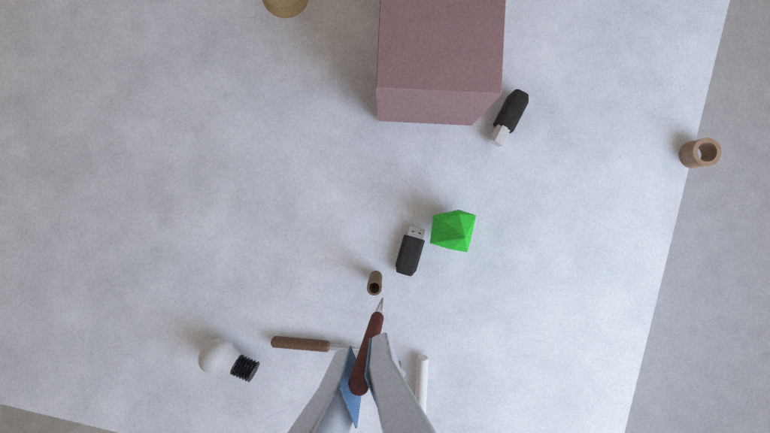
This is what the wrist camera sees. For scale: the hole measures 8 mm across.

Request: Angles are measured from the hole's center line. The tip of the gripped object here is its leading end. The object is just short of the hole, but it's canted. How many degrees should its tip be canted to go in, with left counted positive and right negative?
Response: +4°

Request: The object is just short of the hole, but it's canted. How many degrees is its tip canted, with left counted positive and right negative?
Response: -4°

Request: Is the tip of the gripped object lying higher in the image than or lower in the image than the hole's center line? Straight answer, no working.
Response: Lower

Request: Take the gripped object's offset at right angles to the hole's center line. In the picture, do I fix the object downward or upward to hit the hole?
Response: Fix it upward in the picture.

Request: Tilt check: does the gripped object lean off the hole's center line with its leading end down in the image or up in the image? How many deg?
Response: Up, 1°

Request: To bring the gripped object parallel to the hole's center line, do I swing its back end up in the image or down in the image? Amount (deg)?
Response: Up, 1°

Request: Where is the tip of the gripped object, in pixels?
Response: (382, 298)

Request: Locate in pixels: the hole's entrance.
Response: (374, 288)

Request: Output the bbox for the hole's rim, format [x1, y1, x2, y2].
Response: [368, 282, 379, 293]

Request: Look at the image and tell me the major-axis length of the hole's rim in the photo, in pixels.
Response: 11 px

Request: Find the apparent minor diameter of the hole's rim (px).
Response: 10 px

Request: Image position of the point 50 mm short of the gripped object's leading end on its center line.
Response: (374, 326)

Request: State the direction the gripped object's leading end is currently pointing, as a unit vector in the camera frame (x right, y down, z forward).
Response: [0.08, -0.02, 1.00]

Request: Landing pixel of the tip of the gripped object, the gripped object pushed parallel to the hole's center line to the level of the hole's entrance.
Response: (383, 291)

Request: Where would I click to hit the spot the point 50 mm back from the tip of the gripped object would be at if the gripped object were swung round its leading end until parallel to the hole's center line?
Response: (382, 324)
